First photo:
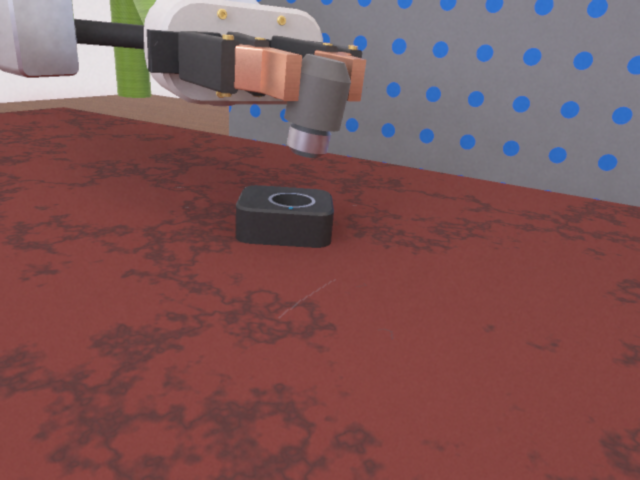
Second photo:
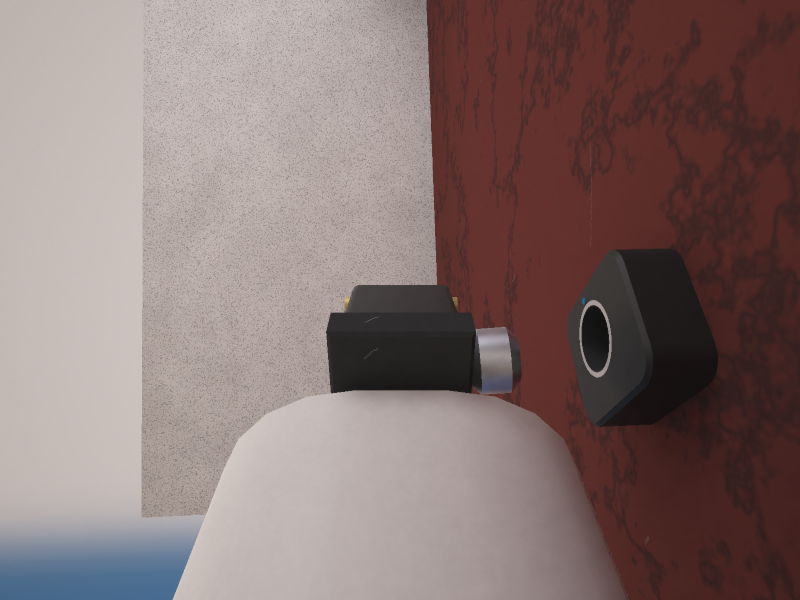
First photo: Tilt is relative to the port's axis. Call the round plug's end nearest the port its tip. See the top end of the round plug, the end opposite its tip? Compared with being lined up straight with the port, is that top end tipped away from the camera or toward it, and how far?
Toward the camera, 2 degrees.
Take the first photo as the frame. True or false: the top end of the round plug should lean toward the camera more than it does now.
False
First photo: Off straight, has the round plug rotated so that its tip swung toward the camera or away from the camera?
Away from the camera
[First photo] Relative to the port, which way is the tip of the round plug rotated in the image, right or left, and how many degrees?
Left, 8 degrees
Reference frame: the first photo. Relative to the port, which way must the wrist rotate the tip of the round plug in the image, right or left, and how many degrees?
Right, 8 degrees
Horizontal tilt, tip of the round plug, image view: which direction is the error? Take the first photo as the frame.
Left
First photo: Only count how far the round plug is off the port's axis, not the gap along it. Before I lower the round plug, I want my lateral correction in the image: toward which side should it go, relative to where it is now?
The left.
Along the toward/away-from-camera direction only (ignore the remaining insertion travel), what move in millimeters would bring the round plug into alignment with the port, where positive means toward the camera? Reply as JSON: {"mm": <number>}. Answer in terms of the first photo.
{"mm": 3.2}
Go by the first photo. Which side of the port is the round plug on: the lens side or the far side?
the far side
